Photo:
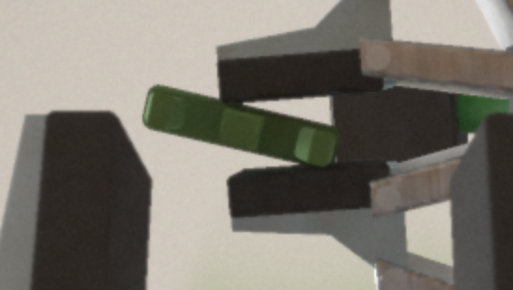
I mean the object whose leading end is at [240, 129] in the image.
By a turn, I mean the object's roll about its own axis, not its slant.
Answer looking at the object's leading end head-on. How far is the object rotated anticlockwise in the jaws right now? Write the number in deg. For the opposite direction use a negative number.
-18

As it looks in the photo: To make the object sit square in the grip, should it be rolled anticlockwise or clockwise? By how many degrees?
18 degrees anticlockwise

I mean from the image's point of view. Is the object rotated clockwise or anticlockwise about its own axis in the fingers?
Clockwise

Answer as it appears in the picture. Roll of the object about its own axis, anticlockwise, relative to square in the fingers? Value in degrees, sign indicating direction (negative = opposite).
-18
